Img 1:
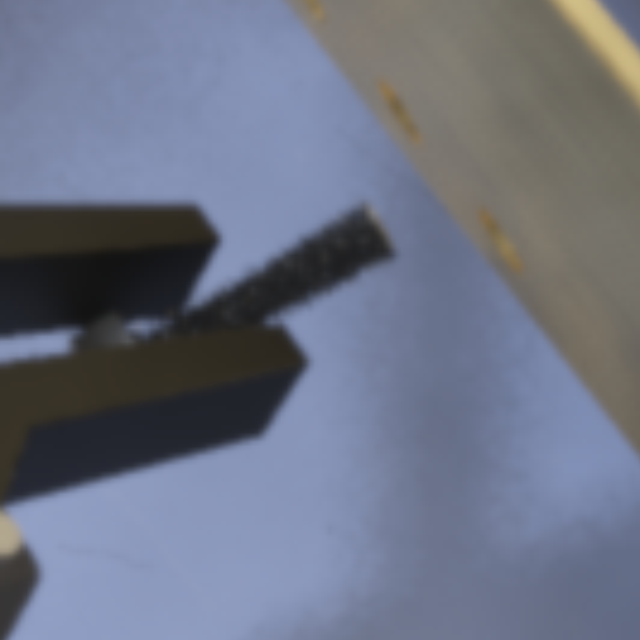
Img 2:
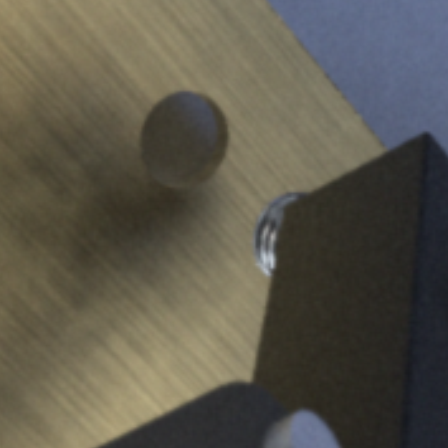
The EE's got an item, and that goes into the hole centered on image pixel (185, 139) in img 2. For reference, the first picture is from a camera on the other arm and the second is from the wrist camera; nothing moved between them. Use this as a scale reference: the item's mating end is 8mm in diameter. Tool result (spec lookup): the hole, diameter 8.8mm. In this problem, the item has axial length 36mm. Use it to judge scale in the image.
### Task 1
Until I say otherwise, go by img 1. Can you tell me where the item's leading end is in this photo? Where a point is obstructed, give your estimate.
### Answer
(381, 228)

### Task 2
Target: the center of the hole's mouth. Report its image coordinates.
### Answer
(500, 241)

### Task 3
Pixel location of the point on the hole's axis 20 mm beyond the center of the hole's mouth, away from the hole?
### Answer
(353, 337)

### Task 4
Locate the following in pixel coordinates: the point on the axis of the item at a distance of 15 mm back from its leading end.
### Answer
(265, 294)

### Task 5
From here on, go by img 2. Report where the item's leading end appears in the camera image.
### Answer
(288, 235)

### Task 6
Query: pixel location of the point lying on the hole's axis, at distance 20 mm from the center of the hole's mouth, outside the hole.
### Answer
(300, 169)

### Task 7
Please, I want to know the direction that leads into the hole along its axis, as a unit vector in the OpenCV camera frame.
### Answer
[-0.58, -0.09, 0.81]

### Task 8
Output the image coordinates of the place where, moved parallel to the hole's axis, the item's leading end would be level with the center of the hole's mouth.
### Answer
(231, 216)

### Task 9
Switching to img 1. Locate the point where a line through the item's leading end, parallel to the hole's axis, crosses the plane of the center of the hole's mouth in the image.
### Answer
(456, 180)

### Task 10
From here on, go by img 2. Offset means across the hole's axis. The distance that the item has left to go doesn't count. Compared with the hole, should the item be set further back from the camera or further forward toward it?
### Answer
Further forward

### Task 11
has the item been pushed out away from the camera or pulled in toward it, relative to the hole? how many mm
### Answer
pushed out away from the camera, 6.8 mm

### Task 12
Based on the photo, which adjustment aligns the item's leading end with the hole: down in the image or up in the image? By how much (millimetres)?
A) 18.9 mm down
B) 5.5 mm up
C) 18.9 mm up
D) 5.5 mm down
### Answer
B

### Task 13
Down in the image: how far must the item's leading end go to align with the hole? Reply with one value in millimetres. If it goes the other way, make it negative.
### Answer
-5.5
